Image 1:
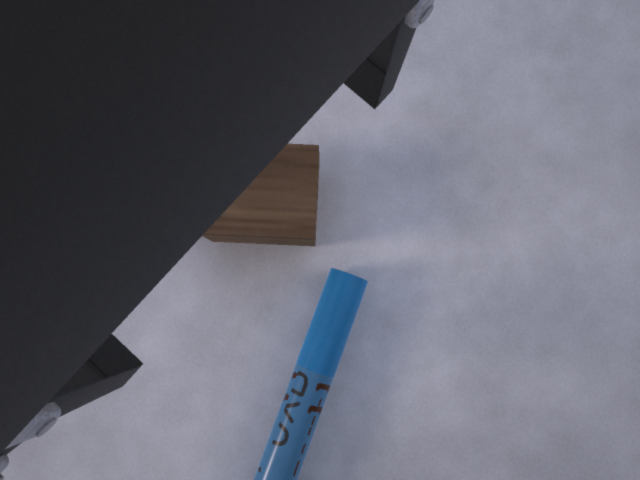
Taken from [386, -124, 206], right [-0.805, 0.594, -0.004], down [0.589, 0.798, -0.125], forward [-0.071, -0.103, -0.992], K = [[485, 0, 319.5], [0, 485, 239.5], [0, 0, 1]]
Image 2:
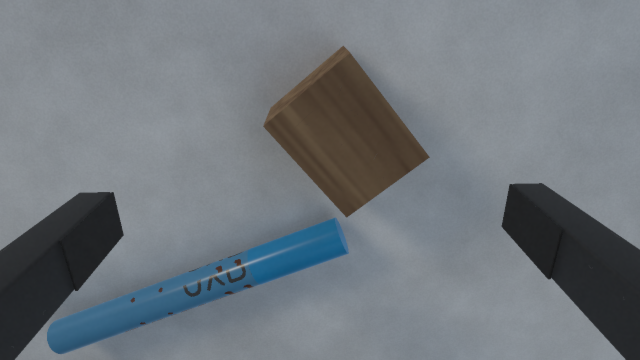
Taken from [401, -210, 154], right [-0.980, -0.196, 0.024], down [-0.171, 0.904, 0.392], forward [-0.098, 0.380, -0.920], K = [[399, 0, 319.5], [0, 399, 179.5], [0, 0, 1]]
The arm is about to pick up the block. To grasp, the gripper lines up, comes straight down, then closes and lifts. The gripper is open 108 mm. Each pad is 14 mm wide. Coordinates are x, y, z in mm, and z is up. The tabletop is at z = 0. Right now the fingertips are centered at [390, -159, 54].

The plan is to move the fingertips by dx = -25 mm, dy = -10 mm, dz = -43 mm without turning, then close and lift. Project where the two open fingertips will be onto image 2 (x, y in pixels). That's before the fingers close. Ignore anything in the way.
[238, 148] and [524, 143]

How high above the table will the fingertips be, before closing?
11 mm

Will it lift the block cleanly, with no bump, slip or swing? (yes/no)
yes

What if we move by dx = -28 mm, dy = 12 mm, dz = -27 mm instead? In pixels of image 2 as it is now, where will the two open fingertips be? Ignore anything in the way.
[232, 220] and [531, 213]

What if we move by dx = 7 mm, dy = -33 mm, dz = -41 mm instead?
[151, 69] and [469, 64]
